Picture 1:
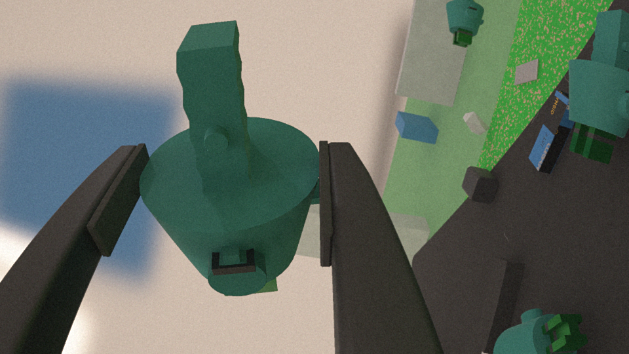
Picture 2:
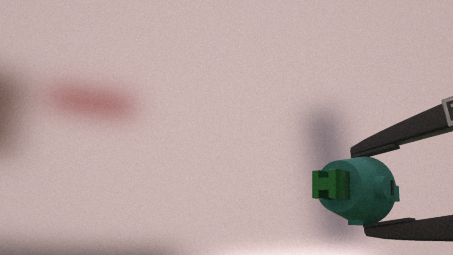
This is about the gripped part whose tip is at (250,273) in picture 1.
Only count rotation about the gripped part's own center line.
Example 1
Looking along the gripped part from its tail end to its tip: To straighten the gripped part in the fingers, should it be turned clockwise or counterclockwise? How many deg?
clockwise, 9°
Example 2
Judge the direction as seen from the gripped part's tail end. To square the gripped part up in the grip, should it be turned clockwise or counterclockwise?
clockwise
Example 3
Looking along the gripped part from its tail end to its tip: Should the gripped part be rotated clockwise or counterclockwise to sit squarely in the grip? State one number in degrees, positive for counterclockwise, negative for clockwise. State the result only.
-9
